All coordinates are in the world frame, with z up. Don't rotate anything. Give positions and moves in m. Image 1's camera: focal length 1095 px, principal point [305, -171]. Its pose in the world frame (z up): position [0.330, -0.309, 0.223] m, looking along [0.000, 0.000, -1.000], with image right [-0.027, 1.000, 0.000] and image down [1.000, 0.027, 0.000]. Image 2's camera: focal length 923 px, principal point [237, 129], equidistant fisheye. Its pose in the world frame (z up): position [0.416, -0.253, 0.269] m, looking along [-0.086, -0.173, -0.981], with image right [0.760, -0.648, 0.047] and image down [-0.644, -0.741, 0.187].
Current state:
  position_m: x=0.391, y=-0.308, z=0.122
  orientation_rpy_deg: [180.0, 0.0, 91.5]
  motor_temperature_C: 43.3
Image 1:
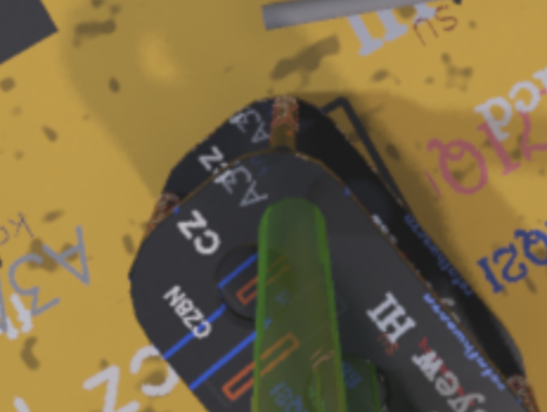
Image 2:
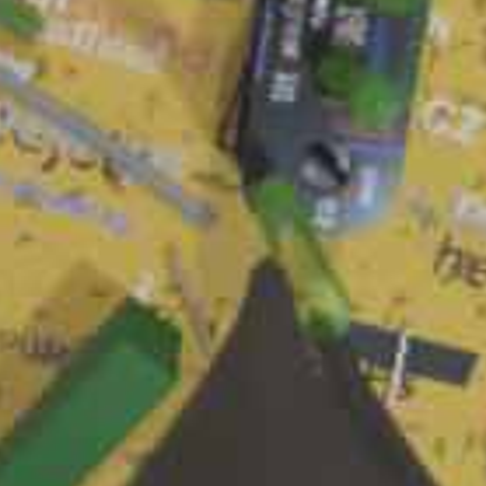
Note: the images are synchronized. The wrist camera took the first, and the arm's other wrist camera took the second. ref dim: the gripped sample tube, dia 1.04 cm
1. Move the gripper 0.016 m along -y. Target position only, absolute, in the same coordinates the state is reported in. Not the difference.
x=0.391, y=-0.324, z=0.122
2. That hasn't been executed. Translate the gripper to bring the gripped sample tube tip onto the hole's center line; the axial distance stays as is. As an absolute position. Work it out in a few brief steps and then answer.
Now at x=0.391, y=-0.308, z=0.122
Move by x=0.014, y=-0.006, z=0.000
x: 0.391 + 0.014 = 0.405
y: -0.308 - 0.006 = -0.314
z: 0.122 + 0.000 = 0.122
=> x=0.405, y=-0.314, z=0.122
